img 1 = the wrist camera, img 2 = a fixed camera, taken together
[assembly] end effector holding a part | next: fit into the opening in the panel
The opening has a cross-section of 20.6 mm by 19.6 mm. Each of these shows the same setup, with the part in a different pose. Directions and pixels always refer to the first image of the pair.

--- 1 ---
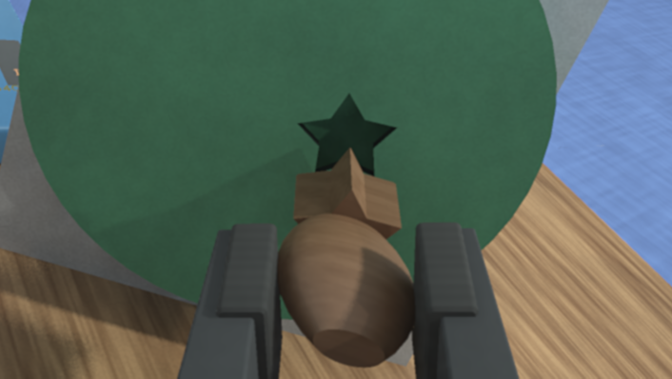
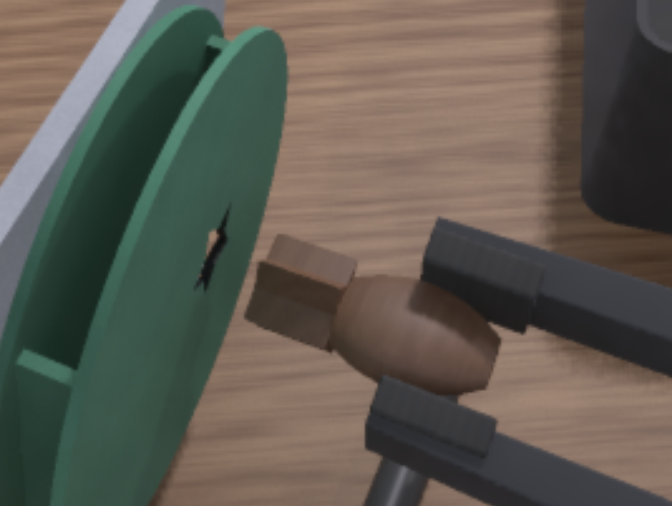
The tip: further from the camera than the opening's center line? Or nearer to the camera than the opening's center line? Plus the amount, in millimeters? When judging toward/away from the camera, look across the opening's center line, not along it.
Further, 6.1 mm

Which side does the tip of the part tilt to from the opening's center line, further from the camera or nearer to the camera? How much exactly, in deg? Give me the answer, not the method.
Further, 2.3°
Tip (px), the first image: (344, 191)
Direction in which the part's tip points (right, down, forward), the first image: [0.01, -0.44, 0.90]

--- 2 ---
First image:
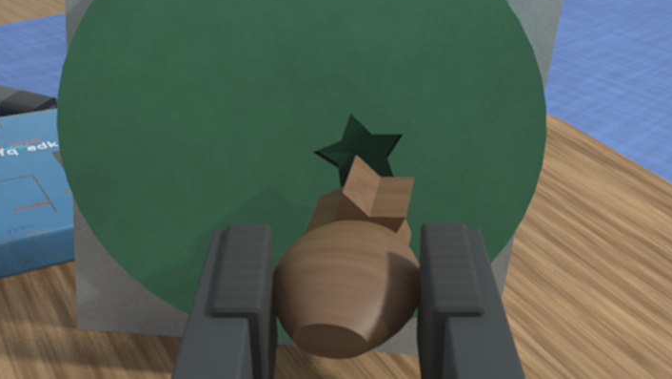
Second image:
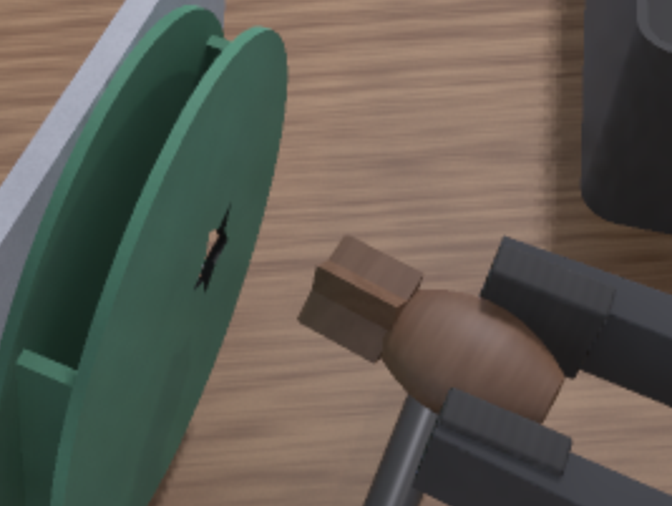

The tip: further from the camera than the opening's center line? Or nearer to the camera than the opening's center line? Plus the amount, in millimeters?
Nearer, 1.5 mm

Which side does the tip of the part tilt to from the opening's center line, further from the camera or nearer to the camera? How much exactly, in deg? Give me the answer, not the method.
Further, 2.9°
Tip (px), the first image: (371, 199)
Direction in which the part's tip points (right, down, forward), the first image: [0.18, -0.38, 0.91]

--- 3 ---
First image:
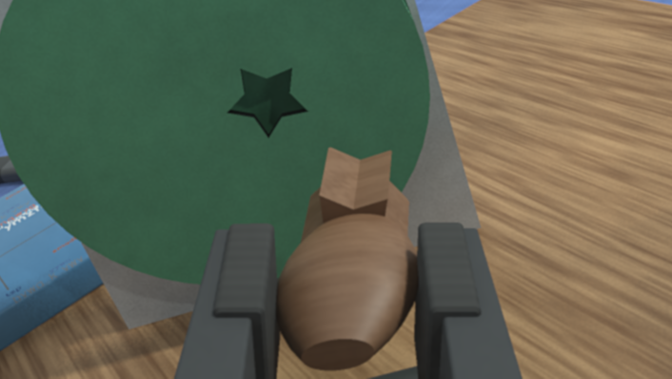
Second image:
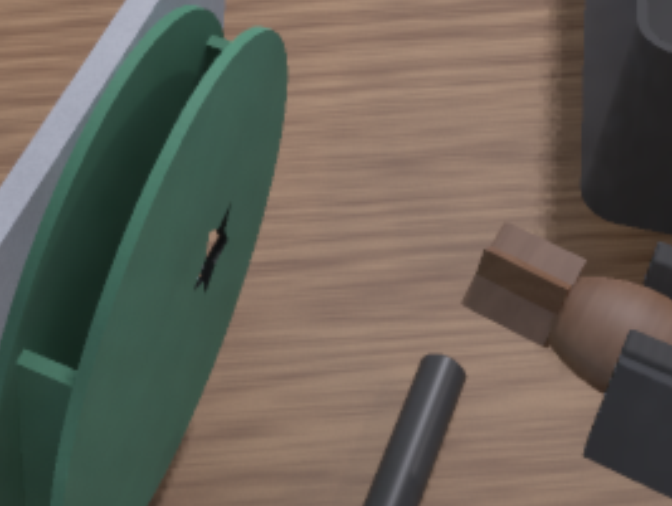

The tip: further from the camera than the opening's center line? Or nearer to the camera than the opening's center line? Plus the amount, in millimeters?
Nearer, 4.5 mm

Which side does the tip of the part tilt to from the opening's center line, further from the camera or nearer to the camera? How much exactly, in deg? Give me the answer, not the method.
Nearer, 2.6°
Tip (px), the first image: (360, 183)
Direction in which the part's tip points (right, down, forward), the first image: [0.11, -0.50, 0.86]
